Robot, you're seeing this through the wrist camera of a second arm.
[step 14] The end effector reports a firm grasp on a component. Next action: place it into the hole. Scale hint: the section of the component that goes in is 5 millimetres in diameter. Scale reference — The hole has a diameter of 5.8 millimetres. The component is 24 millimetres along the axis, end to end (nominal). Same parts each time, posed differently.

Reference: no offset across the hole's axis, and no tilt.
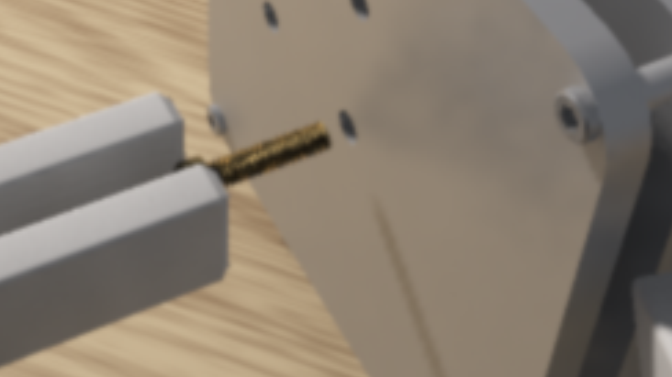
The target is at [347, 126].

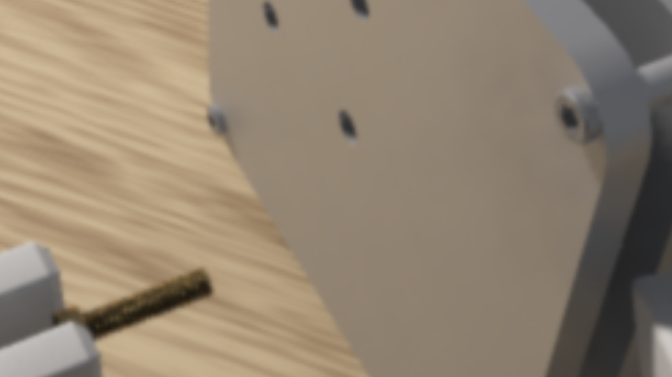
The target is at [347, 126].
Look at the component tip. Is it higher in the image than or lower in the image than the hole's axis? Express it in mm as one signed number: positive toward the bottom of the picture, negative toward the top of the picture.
+14.7
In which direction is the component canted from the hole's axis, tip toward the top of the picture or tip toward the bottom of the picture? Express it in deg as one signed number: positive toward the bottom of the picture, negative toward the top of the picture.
0
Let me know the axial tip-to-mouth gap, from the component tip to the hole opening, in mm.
28.2 mm

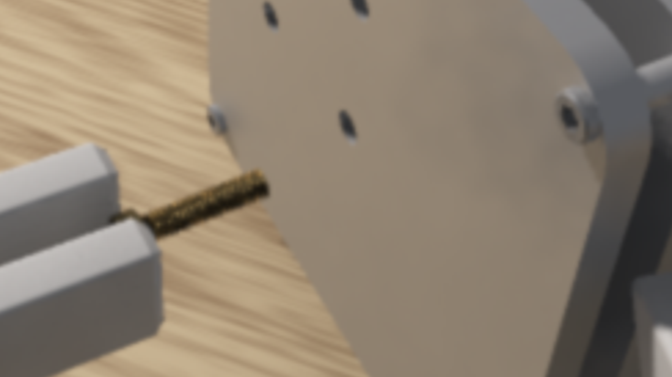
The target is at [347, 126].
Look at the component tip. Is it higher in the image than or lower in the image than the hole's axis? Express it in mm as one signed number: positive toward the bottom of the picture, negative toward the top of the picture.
+3.6
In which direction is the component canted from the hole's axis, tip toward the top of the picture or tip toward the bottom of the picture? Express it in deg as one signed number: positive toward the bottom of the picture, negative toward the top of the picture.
-1
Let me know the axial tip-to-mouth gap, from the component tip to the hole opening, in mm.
16.4 mm

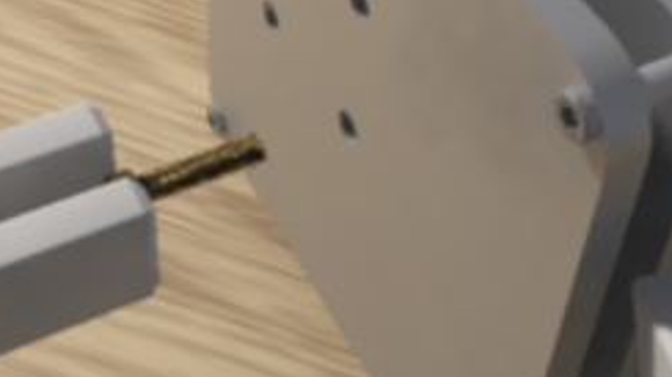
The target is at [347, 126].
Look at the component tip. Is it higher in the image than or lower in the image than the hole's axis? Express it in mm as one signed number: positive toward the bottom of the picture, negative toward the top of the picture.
-1.7
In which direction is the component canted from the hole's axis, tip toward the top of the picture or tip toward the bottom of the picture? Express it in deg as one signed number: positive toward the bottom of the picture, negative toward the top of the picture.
0
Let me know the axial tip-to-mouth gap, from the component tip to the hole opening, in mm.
15.5 mm

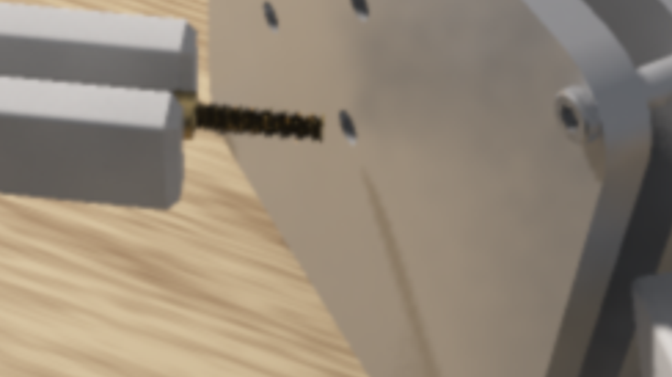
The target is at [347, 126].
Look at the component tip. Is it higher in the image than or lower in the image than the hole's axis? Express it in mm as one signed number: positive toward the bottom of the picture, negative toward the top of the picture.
-1.1
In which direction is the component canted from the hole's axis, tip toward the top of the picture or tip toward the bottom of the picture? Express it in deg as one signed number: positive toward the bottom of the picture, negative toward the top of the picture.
+26
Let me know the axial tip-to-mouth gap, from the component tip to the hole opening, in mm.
4.0 mm

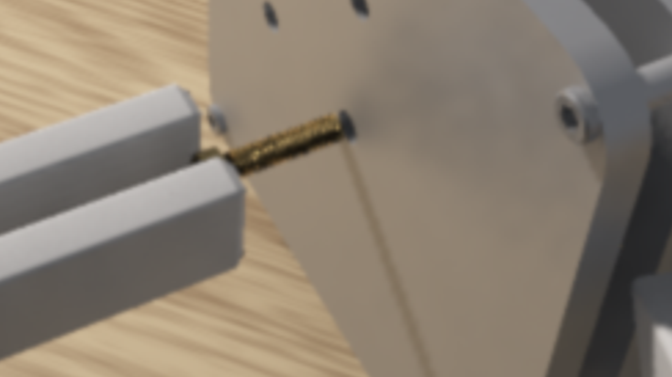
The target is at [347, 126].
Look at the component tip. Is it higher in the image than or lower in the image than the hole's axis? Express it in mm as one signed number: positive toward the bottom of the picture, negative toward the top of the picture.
-0.5
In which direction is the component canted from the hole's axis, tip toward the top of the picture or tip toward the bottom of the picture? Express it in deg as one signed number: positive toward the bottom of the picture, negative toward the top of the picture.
0
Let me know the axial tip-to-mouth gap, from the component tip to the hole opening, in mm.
0.1 mm

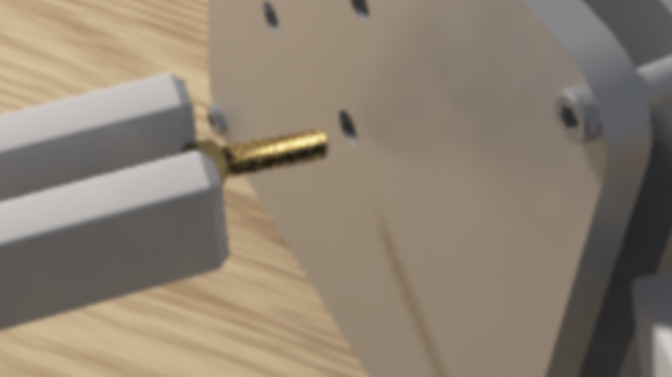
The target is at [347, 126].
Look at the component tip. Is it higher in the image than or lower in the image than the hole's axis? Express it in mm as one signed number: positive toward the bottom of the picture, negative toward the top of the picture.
+1.0
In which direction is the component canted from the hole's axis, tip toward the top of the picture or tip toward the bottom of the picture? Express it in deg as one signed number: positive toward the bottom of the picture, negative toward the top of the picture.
+8
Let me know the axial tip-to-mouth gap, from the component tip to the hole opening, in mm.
4.9 mm

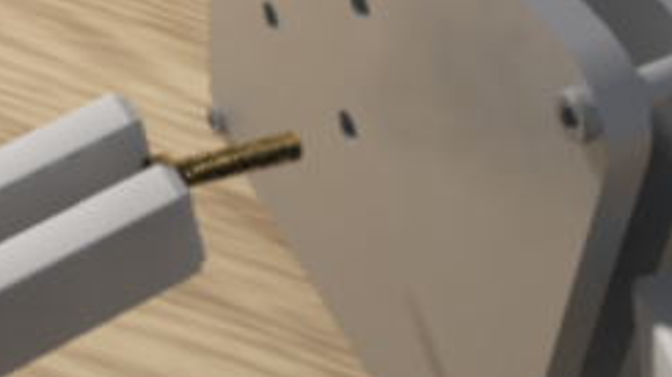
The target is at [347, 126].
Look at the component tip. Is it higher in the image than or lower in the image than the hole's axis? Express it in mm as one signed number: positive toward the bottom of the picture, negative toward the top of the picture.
0.0
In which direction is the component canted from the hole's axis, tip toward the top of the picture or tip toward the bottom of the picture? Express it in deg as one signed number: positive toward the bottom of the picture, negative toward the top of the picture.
+6
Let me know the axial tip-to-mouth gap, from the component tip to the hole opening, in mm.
8.9 mm
